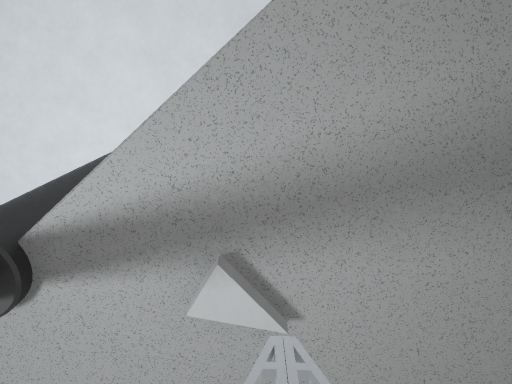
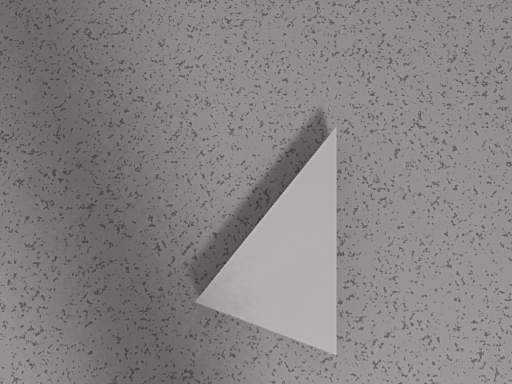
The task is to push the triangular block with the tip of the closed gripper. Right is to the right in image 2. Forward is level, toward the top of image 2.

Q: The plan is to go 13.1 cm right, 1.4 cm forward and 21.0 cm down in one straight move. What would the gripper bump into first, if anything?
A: The triangular block
